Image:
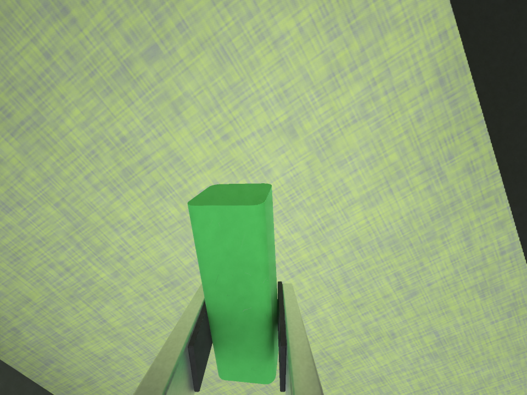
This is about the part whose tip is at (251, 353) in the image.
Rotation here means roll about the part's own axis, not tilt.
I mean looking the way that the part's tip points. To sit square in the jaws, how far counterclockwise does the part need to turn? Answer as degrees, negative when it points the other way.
7
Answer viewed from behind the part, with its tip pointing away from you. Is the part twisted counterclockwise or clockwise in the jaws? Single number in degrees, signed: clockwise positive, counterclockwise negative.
7
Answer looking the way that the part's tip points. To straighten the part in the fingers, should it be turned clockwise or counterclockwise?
counterclockwise
